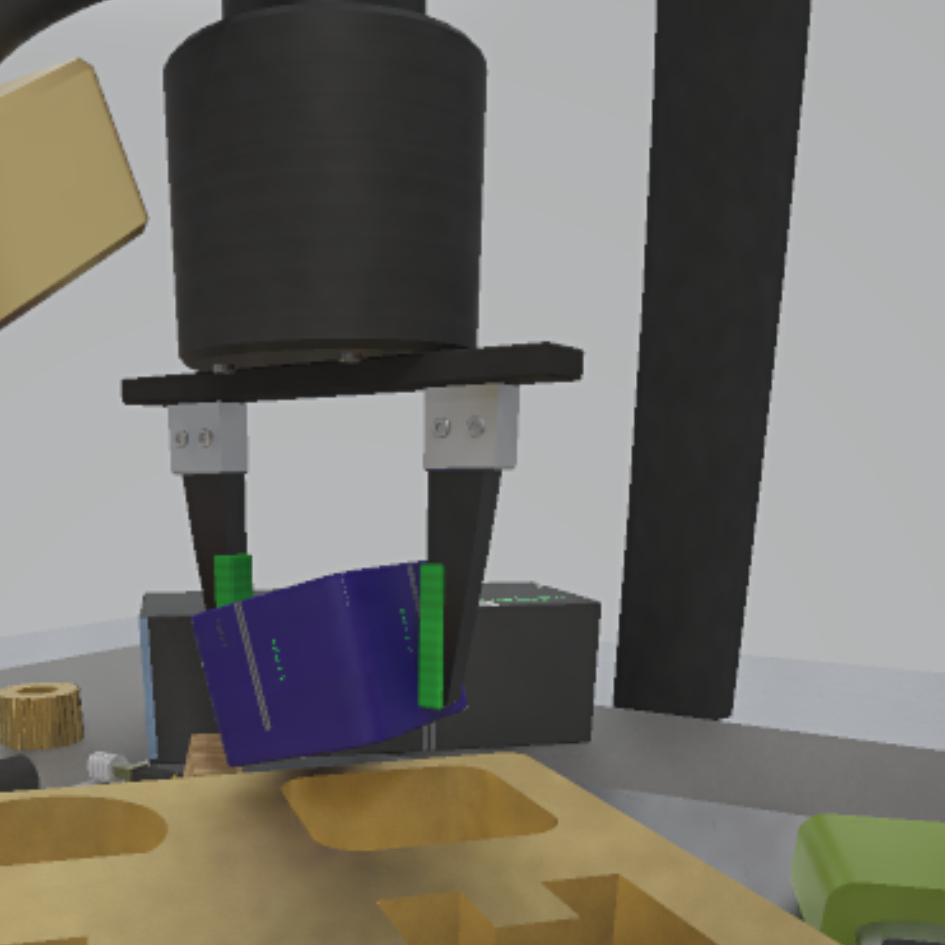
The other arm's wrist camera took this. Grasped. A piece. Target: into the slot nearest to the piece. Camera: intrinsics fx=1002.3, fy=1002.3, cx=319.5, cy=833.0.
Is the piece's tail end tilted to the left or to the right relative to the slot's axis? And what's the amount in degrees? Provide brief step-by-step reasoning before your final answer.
Bottom at [349, 737]
30 mm back along its center line: [322, 620]
If it were straight, that would be at [349, 618]
The difference has a component of 27.3 px to the left
At about 4.04 px/mm, that's 27.3 / 4.04 = 6.8 mm
Its tail end leans asin(6.8 / 30) = 13° that way, so its bottom points to the right
=> 13 degrees left
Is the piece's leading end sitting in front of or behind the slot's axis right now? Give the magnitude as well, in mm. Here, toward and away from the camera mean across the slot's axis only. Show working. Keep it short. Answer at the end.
Bottom at [349, 737], slot at [411, 802]
Gap along the axis ≈ 10.7 mm
Pushed straight in, it lands at [349, 777]
Its miss has a component of 24.7 px away from the viewer
Scale that way ≈ 1.2 px/mm
Offset = 24.7 / 1.2 = 20.6 mm
=> 20.6 mm behind
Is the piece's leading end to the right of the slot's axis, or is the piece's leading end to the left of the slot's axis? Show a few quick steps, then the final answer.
Bottom at [349, 737], slot at [411, 802]
Gap along the axis ≈ 10.7 mm
Pushed straight in, it lands at [349, 777]
Its miss has a component of 62.1 px to the left
Scale that way ≈ 4.03 px/mm
Offset = 62.1 / 4.03 = 15.4 mm
=> left
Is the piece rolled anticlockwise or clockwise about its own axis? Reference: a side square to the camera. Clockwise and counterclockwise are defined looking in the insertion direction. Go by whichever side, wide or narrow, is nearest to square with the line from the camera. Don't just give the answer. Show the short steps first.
Across its bottom, its midline runs from [277, 749] to [429, 723]
Square to the camera, that would run from [258, 758] to [441, 715]
So it's rolled about 35° clockwise
=> clockwise
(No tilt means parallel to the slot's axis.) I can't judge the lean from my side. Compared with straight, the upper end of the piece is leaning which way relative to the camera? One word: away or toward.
away
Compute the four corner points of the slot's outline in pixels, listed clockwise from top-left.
[273, 779], [478, 762], [575, 830], [324, 855]
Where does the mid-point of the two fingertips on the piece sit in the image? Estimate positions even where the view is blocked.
[331, 691]
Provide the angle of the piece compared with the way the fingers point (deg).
16
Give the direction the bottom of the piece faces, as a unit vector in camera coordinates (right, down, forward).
[0.23, 0.96, 0.18]
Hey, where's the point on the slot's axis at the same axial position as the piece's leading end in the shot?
[412, 759]
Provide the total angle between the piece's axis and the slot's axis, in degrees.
16
